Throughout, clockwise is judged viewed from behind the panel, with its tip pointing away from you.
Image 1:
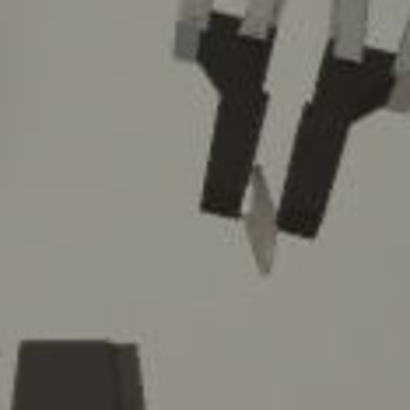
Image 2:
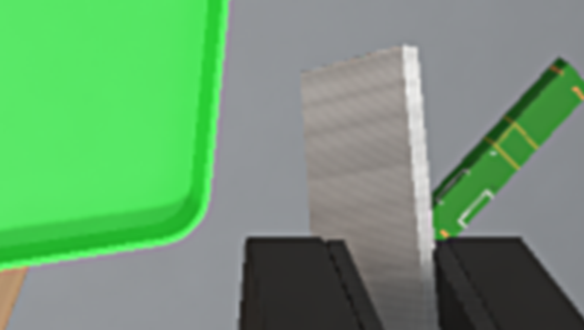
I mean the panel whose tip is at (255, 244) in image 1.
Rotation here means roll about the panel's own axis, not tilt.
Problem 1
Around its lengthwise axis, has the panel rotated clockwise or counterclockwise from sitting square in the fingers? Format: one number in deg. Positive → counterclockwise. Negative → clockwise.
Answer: -31.2
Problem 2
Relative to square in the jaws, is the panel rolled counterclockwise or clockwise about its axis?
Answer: Clockwise
